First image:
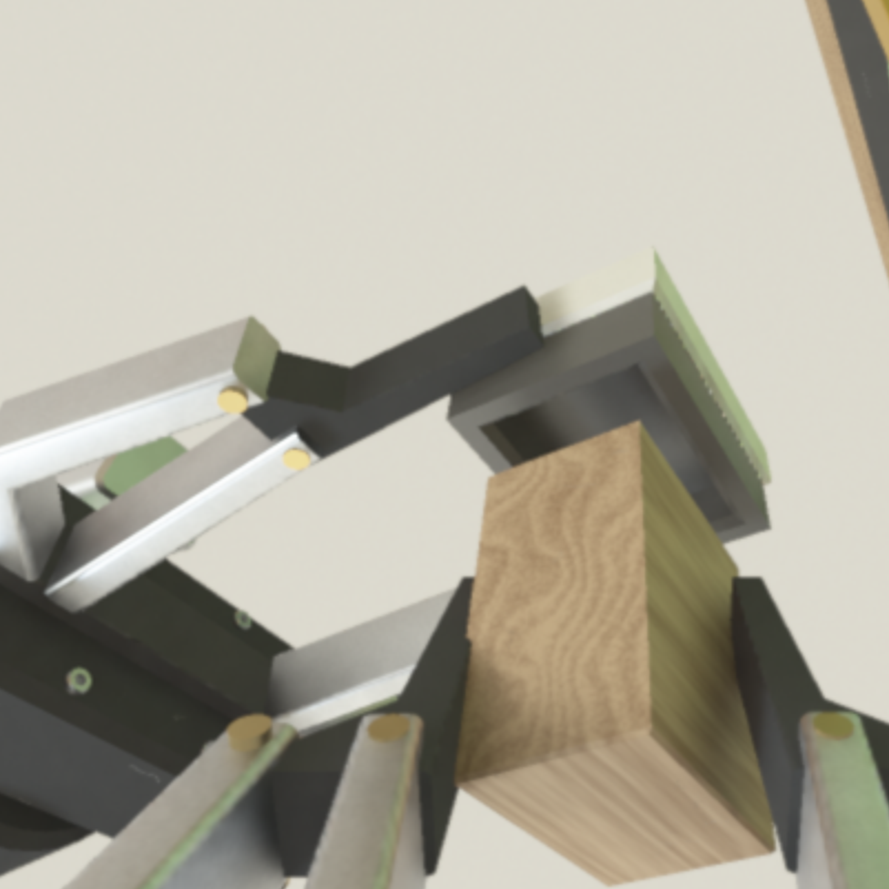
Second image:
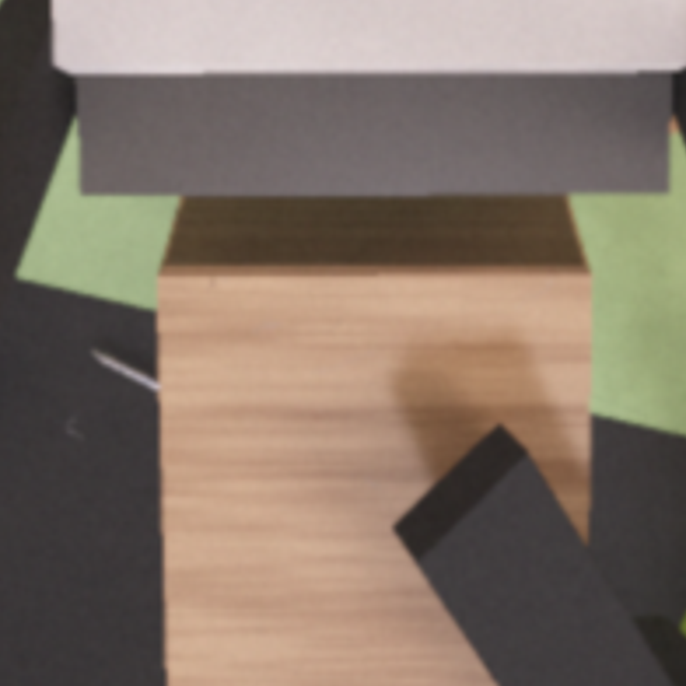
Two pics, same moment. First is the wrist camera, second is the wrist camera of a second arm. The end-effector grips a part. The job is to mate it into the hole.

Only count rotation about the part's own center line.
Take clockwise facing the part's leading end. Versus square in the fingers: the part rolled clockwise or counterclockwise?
clockwise
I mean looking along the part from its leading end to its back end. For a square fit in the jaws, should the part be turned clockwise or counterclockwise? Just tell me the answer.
counterclockwise
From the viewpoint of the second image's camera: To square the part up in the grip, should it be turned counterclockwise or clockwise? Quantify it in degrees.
27 deg counterclockwise
